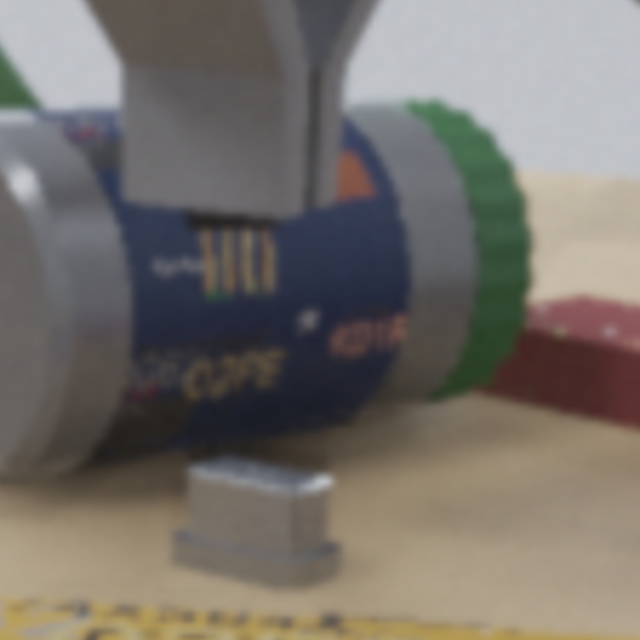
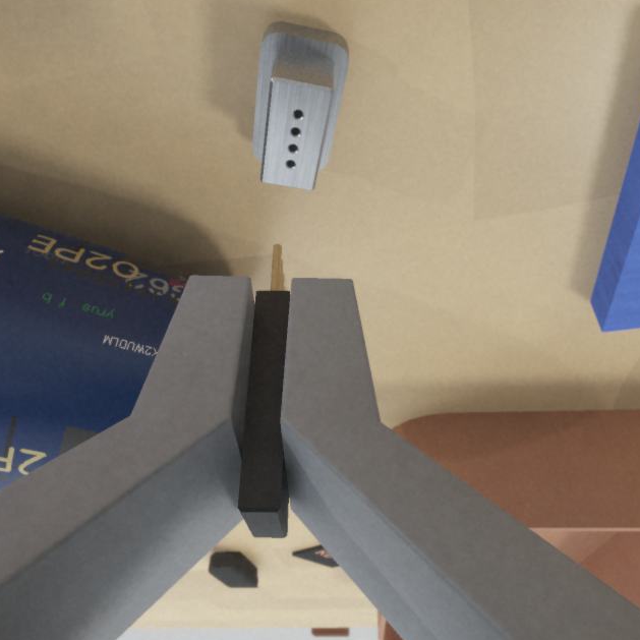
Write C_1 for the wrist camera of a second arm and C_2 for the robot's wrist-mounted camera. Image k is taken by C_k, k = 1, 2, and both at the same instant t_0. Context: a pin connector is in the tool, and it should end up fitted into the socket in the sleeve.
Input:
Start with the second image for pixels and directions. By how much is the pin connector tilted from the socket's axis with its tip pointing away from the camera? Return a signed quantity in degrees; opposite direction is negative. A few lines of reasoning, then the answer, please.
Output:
If it were straight, the pin connector would be seen about 45° from end-on
It's seen about 50° from end-on
Its tail end leans 50 - 45 = 5° further from the camera, so its tip points nearer to the camera
So: -5
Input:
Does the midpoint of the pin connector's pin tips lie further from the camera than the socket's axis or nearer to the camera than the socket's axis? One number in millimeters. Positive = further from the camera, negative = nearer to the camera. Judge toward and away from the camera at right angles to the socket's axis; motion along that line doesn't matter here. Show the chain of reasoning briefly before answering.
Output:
The second image: tip at (279, 268), socket at (294, 140)
The first image: tip at (239, 291), socket at (259, 473)
Let g be the gap along the axis, d the offset away from the second image's camera, and s the offset to the right in the second image
s ≈ -0.2 mm
In the second image it looks 14.5 mm out along the axis: 0.52 g + 0.85 d = 14.5
In the first image it looks 21.2 mm out along the axis: 0.97 g + 0.12 d - 0.2 s = 21.2
Solving: g = 21.3 mm, d = 4.0 mm
So: 4.0
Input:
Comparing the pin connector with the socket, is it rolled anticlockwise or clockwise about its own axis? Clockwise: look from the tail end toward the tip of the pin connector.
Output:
anticlockwise
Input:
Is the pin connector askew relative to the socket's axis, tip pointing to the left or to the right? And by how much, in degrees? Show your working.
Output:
Tip at (279, 268)
30 mm back along its center line: (265, 523)
If it were straight, that would be at (254, 513)
The difference has a component of 11.4 px to the right
At about 11.28 px/mm, that's 11.4 / 11.28 = 1.0 mm
Its tail end leans asin(1.0 / 30) = 2° that way, so its tip points to the left
So: left, 2°
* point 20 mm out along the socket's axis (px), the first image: (266, 306)
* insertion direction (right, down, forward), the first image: [-0.04, 0.91, 0.41]
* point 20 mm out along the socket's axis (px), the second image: (284, 236)
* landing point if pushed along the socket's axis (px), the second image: (290, 165)
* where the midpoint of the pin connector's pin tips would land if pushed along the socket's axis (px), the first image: (232, 467)
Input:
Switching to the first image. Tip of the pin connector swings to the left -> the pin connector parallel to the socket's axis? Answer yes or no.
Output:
yes
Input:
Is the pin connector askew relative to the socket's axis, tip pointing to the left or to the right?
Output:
right
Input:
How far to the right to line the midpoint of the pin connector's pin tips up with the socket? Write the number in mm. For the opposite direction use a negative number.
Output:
3.3
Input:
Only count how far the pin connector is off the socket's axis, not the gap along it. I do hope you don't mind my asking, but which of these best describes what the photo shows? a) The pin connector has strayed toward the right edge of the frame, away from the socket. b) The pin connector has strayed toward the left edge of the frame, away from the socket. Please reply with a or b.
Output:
b
